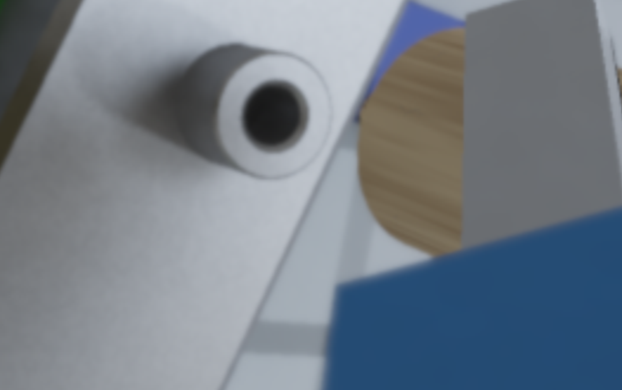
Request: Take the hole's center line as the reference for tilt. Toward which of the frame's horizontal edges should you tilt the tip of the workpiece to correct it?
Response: Toward the bottom edge
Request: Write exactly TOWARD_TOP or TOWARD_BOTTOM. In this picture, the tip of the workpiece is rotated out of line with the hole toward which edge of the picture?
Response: TOWARD_TOP
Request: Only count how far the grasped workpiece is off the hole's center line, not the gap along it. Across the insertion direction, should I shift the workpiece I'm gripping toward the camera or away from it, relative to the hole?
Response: I should shift it toward the camera.
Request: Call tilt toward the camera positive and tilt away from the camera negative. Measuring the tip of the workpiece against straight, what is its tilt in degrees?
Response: +7°
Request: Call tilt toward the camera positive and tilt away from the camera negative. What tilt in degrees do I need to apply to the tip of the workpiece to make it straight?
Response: -7°
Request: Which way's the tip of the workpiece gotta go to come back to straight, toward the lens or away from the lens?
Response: Away
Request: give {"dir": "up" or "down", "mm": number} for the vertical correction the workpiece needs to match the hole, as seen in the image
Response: {"dir": "down", "mm": 2.6}
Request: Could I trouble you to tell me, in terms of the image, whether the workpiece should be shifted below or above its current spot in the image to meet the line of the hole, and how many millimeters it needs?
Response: Below, 2.6 mm
